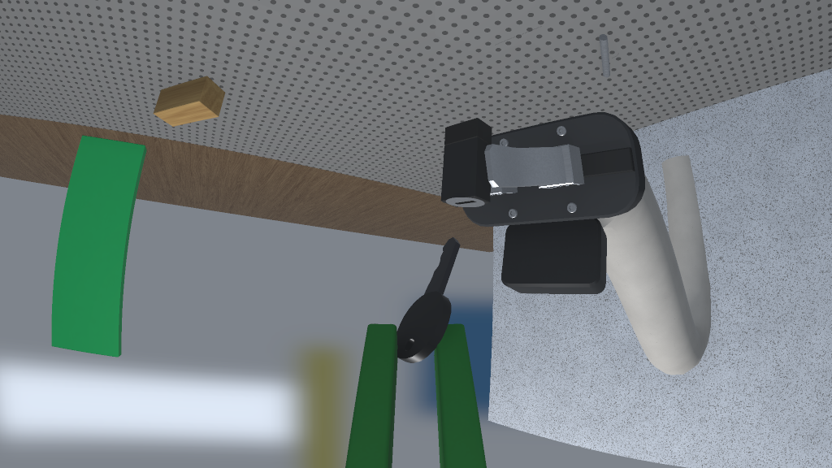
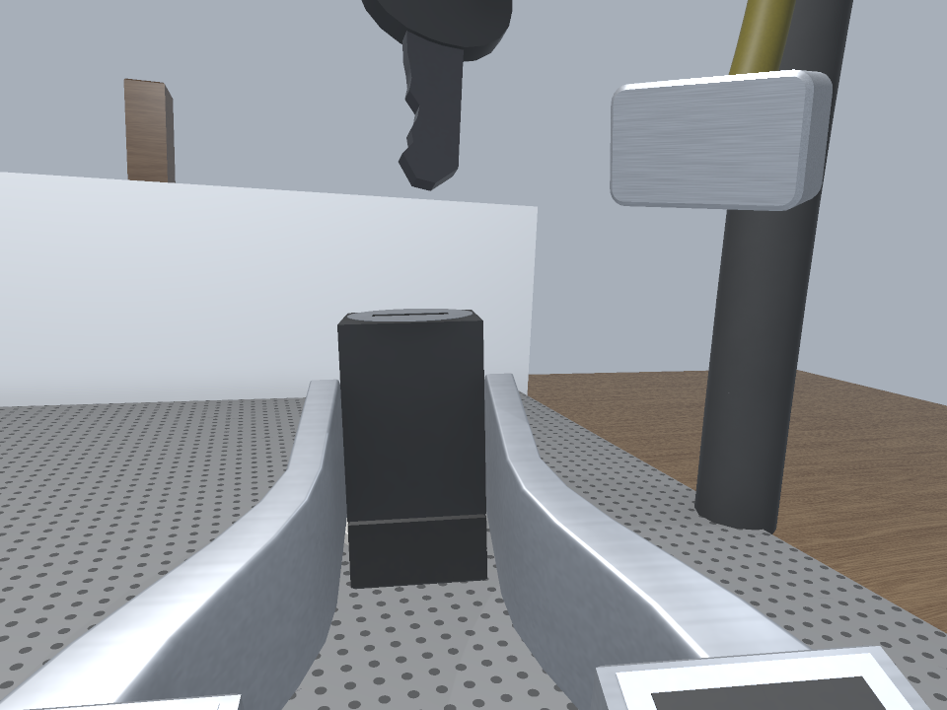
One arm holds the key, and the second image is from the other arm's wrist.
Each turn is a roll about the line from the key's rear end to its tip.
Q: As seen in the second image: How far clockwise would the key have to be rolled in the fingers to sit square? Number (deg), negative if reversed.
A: 35

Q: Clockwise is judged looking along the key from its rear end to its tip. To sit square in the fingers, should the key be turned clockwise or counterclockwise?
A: counterclockwise

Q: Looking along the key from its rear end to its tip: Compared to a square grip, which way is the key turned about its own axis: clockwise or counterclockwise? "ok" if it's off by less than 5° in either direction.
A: clockwise

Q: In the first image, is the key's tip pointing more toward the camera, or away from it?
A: away

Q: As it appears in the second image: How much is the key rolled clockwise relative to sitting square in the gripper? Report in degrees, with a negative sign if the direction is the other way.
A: -35
